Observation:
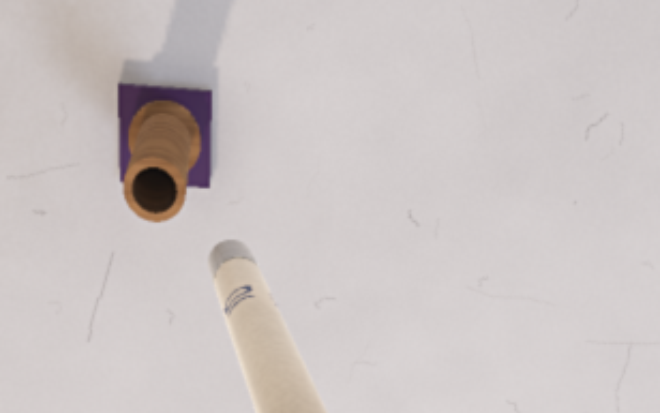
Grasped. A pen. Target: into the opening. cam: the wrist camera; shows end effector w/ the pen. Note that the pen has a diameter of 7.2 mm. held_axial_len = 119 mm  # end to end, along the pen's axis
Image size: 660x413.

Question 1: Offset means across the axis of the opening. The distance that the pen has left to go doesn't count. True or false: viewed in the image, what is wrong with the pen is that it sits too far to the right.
True
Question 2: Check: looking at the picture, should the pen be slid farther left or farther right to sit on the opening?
Farther left
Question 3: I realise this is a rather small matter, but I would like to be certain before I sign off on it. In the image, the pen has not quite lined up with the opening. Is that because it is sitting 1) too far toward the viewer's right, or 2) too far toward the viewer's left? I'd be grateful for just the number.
1
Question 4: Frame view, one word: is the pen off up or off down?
down
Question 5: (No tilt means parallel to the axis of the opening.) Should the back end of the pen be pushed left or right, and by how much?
Left, 5°
